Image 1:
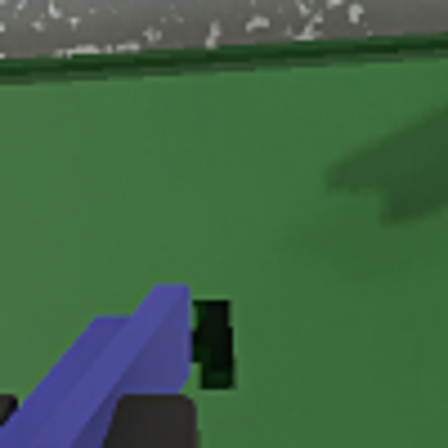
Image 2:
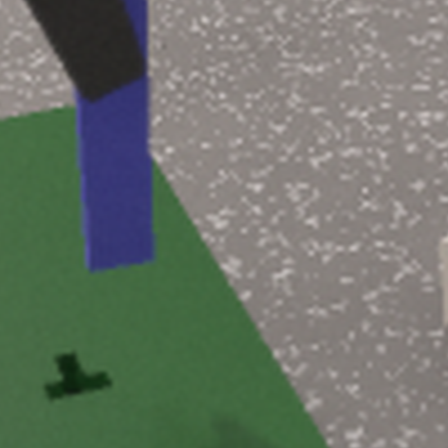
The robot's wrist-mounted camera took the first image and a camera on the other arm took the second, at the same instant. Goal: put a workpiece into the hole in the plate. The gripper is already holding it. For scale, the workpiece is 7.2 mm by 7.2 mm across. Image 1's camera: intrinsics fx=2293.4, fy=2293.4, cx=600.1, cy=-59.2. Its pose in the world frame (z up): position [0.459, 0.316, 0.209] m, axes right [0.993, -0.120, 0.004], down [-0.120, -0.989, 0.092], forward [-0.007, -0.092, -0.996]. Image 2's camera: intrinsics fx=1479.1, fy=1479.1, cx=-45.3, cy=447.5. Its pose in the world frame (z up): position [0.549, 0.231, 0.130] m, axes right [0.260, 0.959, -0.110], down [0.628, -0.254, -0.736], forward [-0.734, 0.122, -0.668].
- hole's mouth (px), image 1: (187, 346)
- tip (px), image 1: (143, 329)
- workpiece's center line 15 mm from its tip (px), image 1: (101, 384)
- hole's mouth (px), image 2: (72, 373)
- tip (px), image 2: (115, 248)
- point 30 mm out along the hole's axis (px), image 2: (56, 154)
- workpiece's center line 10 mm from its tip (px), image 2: (111, 171)
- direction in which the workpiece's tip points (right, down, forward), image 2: [0.11, 0.74, 0.66]
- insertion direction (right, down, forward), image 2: [0.11, 0.74, 0.67]
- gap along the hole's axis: 16.4 mm
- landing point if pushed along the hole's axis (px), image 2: (120, 362)
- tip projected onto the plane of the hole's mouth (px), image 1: (181, 278)
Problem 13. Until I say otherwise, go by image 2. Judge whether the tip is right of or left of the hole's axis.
right
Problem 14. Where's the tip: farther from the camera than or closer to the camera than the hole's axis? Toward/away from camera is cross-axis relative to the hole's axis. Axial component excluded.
farther
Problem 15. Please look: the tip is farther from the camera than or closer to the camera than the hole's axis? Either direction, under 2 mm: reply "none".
none
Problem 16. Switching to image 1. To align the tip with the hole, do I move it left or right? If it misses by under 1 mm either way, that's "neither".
neither
